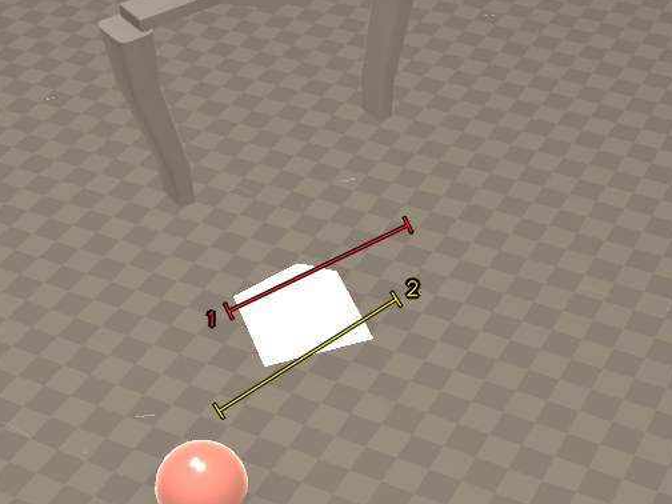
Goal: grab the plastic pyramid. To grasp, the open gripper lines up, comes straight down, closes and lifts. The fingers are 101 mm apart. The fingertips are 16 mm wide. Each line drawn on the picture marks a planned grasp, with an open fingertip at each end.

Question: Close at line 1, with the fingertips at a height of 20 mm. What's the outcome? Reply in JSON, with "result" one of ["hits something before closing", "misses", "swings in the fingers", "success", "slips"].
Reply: {"result": "slips"}
